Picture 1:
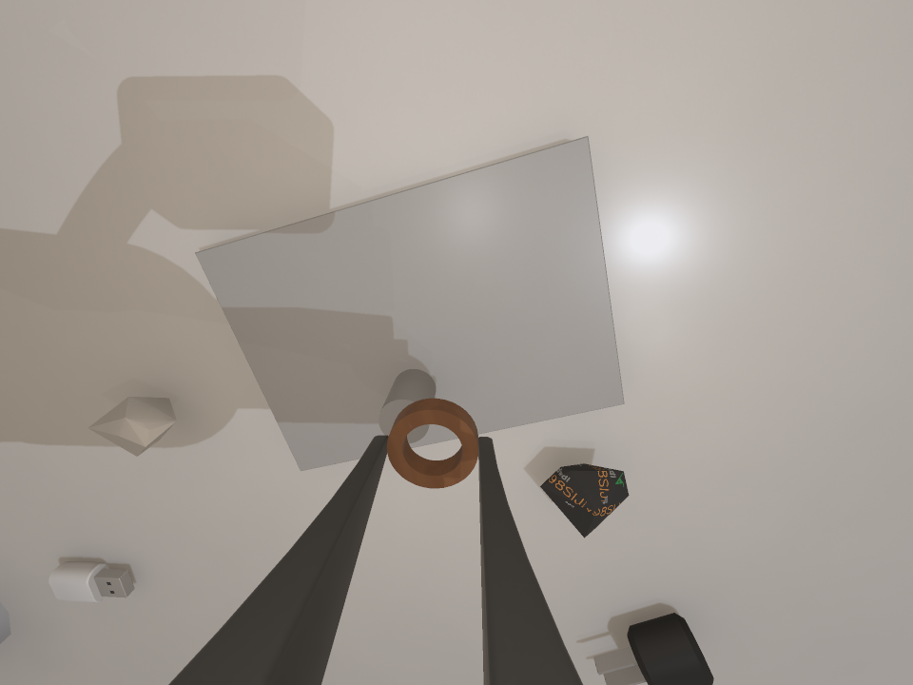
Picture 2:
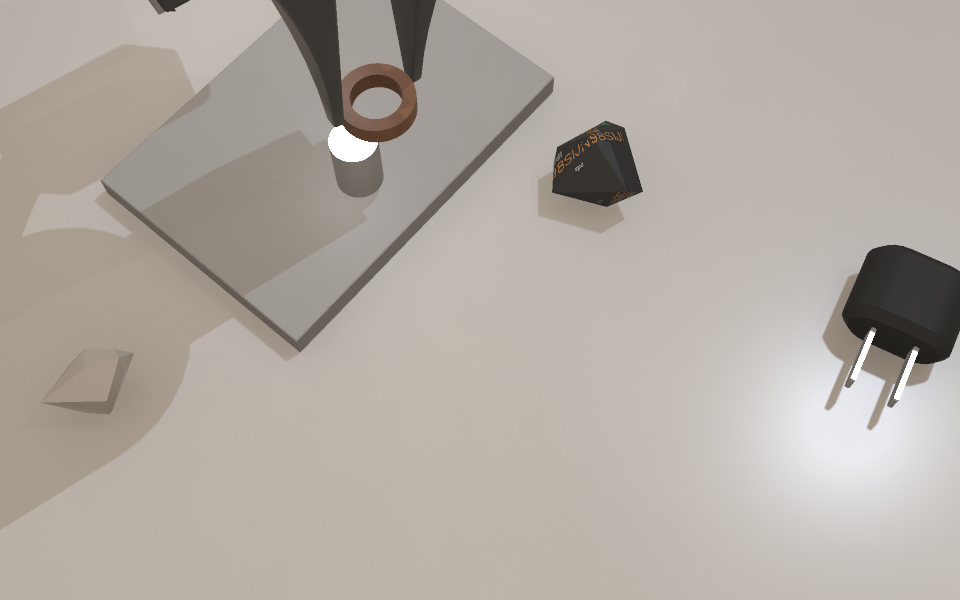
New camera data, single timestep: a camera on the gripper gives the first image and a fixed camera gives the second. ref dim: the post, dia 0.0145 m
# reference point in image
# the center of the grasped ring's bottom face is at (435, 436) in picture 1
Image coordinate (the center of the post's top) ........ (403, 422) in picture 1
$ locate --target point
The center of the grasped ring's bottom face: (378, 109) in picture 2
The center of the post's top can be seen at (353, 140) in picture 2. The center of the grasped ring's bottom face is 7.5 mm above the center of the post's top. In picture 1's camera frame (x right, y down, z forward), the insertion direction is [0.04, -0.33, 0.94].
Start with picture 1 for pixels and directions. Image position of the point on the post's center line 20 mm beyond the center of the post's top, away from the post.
(389, 468)
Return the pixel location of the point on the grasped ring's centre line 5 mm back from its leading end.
(433, 447)
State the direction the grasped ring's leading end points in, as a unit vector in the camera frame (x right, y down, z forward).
[0.05, -0.32, 0.95]
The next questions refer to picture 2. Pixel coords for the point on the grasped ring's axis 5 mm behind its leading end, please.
(376, 99)
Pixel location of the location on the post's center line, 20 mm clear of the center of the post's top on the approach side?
(346, 101)
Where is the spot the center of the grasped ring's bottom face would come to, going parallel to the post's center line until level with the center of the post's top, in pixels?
(380, 123)
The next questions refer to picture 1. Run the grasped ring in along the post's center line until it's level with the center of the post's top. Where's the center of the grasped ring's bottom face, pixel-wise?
(437, 421)
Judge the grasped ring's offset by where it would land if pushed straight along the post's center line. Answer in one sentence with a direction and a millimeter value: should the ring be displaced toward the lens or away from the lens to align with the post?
It should be displaced 2.7 mm away from the lens.
